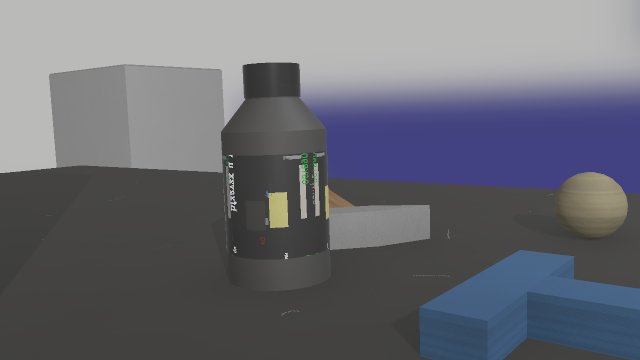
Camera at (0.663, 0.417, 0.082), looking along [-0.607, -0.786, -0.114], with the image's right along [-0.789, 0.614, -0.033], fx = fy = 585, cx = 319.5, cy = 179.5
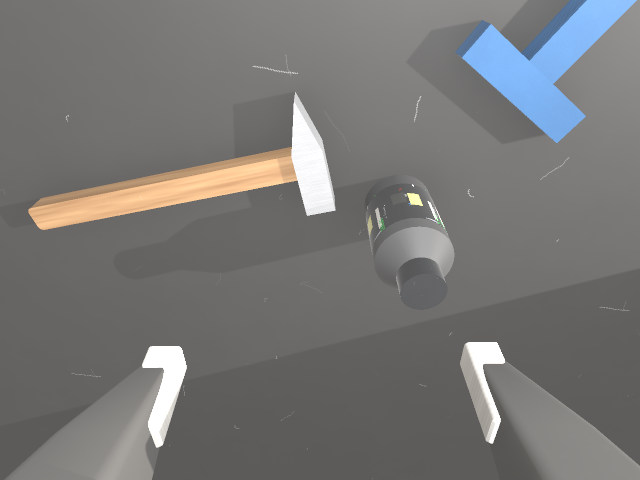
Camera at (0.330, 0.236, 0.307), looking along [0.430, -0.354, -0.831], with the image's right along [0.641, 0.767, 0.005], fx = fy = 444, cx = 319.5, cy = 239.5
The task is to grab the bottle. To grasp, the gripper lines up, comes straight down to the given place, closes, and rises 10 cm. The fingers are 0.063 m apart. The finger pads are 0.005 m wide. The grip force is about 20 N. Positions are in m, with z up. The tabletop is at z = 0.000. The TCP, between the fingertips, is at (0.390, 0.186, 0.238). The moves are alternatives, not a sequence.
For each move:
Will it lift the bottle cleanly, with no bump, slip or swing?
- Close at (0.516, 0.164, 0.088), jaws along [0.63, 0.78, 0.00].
No.
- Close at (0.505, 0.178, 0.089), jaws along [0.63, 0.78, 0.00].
Yes.
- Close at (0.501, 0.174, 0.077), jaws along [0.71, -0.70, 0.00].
Yes.
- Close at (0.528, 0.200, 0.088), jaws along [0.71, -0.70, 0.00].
No.
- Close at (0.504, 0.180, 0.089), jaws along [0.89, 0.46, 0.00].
Yes.
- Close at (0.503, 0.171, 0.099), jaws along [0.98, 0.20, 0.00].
Yes.
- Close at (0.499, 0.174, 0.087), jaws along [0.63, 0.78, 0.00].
Yes.
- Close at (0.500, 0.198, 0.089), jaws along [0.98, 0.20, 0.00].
No.
